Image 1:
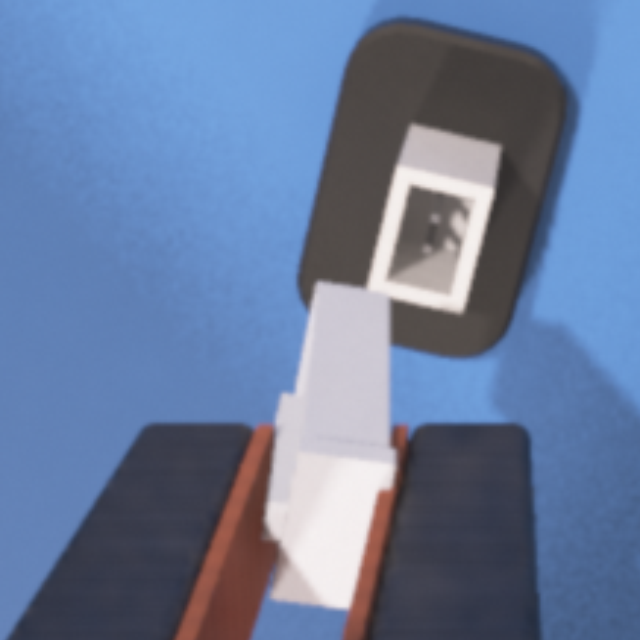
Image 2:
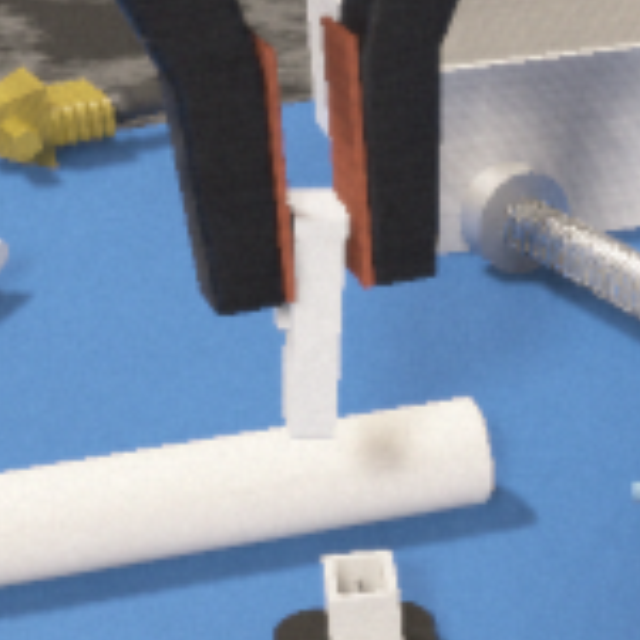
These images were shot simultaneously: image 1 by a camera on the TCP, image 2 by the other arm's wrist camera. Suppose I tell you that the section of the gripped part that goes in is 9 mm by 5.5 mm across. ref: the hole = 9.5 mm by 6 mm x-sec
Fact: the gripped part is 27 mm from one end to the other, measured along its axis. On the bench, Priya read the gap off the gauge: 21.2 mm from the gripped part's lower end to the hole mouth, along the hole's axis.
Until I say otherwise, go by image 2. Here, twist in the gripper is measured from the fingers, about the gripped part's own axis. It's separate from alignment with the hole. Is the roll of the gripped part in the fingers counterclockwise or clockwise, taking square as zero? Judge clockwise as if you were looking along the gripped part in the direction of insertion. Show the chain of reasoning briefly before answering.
Across its tip, its midline runs from (285, 424) to (331, 424)
Square in the fingers, that would run from (286, 426) to (330, 422)
So it's rolled about 13° clockwise
Answer: clockwise

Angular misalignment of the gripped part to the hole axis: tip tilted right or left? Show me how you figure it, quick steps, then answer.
Tip at (308, 424)
20 mm back along its center line: (315, 264)
If it were straight, that would be at (294, 264)
The difference has a component of 20.5 px right
At about 8.75 px/mm, that's 20.5 / 8.75 = 2.3 mm
Its rear end leans asin(2.3 / 20) = 7° that way, so its tip points left
Answer: left

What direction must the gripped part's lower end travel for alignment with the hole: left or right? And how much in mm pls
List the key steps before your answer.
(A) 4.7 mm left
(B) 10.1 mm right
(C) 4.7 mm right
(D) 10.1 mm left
Tip at (308, 424), hole at (360, 575)
Gap along the axis ≈ 21.2 mm
Pushed straight in, it lands at (322, 582)
Its miss has a component of 38.0 px left
Scale that way ≈ 8.11 px/mm
Offset = 38.0 / 8.11 = 4.7 mm
Answer: C

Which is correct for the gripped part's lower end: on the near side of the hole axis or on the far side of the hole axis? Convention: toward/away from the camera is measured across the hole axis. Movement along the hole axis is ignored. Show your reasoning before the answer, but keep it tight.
Image 2: tip at (308, 424), hole at (360, 575)
Image 1: tip at (342, 338), hole at (429, 240)
Let g be the gap along the axis, d the offset away from image 2's camera, and s the offset to the right in image 2
s ≈ -4.7 mm
In image 2 it looks 18.3 mm out along the axis: 0.89 g + 0.46 d = 18.3
In image 1 it looks 8.8 mm out along the axis: 0.37 g - 0.93 d + 0.03 s = 8.8
Solving: g = 21.2 mm, d = -1.2 mm
Answer: near side

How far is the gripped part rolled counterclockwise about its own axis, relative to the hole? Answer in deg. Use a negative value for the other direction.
2
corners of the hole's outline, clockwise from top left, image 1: (408, 182), (475, 199), (450, 296), (384, 281)
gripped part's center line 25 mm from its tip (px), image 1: (333, 514)
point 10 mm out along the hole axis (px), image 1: (419, 284)
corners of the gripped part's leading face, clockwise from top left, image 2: (282, 409), (328, 409), (335, 440), (288, 440)
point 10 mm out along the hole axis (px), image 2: (354, 502)
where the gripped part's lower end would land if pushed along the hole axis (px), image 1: (375, 237)
